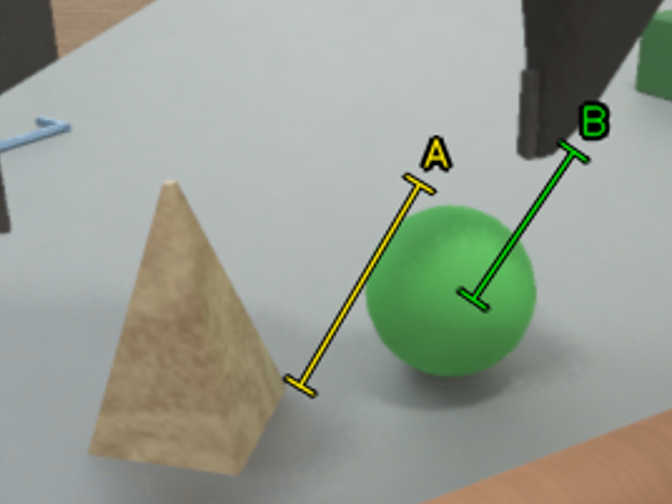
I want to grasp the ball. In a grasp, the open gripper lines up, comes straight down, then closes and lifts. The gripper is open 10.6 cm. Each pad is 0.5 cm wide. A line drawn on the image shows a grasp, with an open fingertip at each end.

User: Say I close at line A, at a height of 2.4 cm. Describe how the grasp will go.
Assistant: A finger catches its edge, and pushes it aside.
